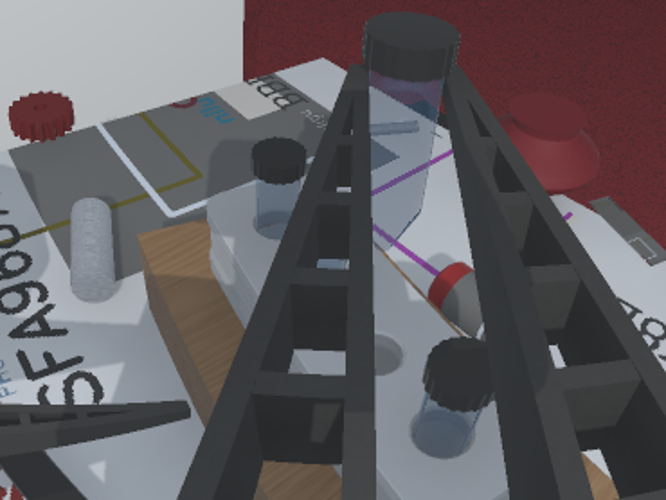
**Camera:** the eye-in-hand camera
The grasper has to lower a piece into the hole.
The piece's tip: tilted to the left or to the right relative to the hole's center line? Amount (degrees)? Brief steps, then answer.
Tip at [382, 246]
50 mm back along its center line: [412, 34]
If it were straight, that would be at [412, 34]
The difference has a component of 0.0 px to the right
At about 5.72 px/mm, that's 0.0 / 5.72 = 0.0 mm
Its top leans asin(0.0 / 50) = 0° that way
Answer: 0°
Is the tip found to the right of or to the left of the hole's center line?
left
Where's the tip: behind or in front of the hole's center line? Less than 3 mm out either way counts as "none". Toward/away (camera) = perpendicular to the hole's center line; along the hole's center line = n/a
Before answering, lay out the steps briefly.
Tip at [382, 246], hole at [376, 352]
Gap along the axis ≈ 43.8 mm
Pushed straight in, it lands at [363, 363]
Its miss has a component of 13.4 px toward the viewer
Scale that way ≈ 2.93 px/mm
Offset = 13.4 / 2.93 = 4.6 mm
Answer: in front
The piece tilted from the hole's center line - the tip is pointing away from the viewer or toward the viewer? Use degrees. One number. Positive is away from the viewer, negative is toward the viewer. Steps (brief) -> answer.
Tip at [382, 246]
50 mm back along its center line: [412, 34]
If it were straight, that would be at [412, 34]
The difference has a component of 0.0 px away from the viewer
At about 2.26 px/mm, that's 0.0 / 2.26 = 0.0 mm
Its top leans asin(0.0 / 50) = 0° that way
Answer: 0
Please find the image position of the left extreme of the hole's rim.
[349, 348]
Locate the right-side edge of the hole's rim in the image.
[403, 356]
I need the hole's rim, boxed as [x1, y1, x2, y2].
[348, 332, 403, 373]
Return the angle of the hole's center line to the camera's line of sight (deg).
38°
